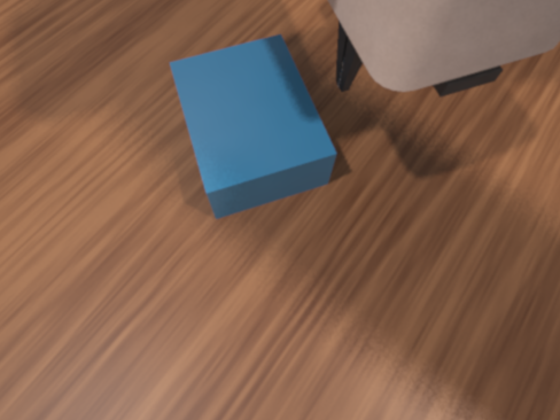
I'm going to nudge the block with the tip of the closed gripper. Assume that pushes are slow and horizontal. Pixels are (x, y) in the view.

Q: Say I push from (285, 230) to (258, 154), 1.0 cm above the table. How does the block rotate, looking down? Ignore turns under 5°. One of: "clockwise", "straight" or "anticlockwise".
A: straight

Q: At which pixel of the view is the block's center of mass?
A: (249, 124)

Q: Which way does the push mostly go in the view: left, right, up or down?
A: up
